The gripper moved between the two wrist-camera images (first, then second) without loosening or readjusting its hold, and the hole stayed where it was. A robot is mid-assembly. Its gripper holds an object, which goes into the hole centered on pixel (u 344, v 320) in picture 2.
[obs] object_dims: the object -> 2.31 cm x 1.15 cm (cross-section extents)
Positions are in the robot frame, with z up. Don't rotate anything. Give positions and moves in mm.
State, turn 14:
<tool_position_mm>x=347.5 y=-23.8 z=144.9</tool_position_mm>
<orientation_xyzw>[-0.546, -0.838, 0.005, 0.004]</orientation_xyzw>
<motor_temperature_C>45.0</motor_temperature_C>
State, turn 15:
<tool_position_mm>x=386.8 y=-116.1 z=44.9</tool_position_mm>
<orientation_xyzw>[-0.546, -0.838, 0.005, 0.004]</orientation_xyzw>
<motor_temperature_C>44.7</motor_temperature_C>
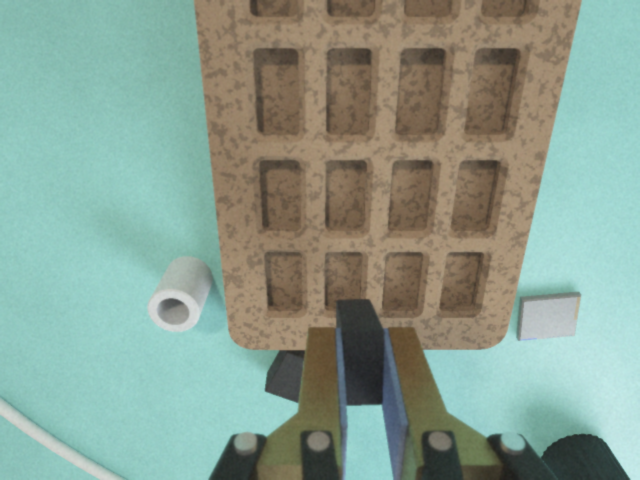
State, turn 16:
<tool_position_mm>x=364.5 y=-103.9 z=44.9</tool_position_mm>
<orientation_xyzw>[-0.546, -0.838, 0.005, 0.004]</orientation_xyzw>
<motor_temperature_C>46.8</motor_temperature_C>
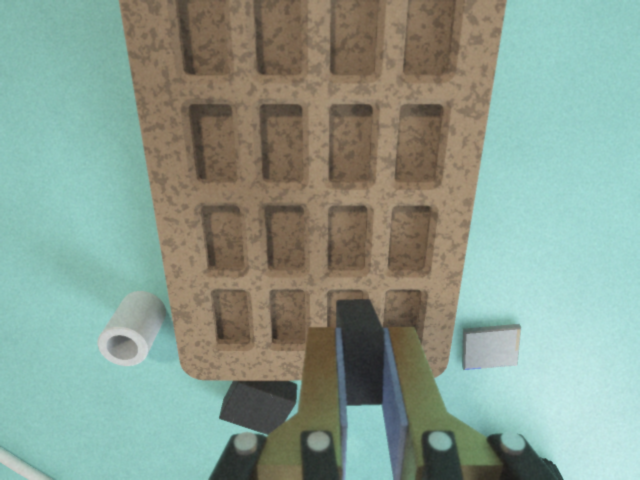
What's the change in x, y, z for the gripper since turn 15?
x=-22.3 y=12.2 z=0.0
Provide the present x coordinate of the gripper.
364.5
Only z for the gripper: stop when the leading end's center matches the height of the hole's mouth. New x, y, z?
x=364.5 y=-103.9 z=29.9
